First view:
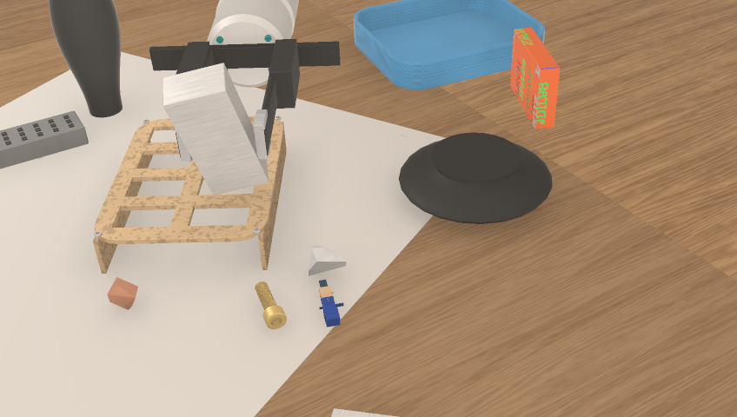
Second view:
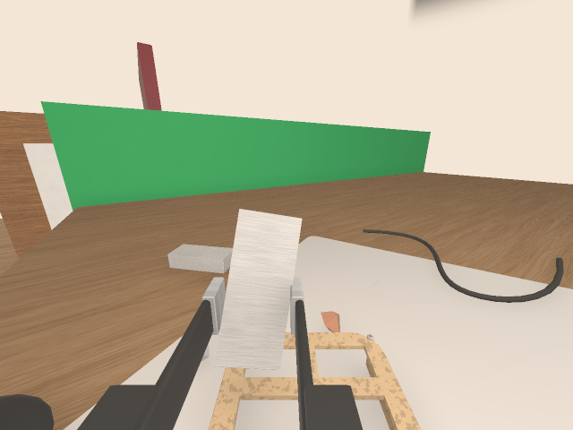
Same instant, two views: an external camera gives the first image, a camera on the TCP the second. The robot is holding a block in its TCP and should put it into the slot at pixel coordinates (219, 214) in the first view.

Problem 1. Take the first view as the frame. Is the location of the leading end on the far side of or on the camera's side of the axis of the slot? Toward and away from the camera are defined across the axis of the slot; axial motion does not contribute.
far side
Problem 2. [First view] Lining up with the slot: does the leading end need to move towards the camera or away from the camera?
towards
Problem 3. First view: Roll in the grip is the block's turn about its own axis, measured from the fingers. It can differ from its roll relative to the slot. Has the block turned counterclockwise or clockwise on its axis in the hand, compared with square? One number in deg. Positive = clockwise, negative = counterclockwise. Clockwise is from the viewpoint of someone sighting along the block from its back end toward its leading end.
-9
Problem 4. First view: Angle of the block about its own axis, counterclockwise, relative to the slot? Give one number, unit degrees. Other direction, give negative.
7
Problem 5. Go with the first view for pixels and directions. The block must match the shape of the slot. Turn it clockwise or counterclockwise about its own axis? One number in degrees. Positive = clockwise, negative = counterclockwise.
7
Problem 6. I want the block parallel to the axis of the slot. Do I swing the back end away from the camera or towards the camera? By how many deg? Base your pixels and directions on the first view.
away, 17 deg
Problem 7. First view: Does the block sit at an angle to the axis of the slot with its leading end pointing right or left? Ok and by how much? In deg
right, 13 deg
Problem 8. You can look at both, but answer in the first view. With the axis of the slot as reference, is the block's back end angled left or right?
left
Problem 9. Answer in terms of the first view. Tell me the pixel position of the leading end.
(240, 175)
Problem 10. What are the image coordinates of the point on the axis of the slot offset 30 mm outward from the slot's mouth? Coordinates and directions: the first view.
(213, 175)
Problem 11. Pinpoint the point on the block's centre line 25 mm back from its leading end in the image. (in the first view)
(228, 151)
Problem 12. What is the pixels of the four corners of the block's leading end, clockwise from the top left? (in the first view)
(212, 168), (266, 155), (269, 182), (213, 195)
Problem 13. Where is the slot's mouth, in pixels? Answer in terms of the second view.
(273, 360)
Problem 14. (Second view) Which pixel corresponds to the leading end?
(248, 356)
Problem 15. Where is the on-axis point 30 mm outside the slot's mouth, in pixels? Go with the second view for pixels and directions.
(272, 324)
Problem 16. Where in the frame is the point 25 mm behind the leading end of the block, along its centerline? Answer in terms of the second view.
(254, 314)
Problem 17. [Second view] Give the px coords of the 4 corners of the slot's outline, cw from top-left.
(249, 345), (299, 345), (301, 376), (243, 376)
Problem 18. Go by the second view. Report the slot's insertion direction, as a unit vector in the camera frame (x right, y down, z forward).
[0.00, 0.96, 0.29]
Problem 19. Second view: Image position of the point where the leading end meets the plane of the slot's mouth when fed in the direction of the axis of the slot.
(249, 381)
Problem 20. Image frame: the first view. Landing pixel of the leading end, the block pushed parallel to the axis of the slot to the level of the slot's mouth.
(244, 201)
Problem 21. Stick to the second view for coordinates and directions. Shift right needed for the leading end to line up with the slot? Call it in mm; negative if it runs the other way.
15.8
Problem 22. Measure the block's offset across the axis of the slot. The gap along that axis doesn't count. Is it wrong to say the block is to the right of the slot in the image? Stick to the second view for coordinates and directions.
Yes
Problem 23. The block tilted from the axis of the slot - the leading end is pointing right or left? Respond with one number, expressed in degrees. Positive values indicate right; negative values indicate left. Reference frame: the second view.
-11
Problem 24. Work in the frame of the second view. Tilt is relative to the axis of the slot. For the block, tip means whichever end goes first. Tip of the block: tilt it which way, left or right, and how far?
11° to the right
